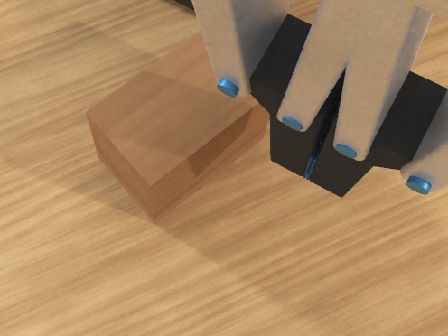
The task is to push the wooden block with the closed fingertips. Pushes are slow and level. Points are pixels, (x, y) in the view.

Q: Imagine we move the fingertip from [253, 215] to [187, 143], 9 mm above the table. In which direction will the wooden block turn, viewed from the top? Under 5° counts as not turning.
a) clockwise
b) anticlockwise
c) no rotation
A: c
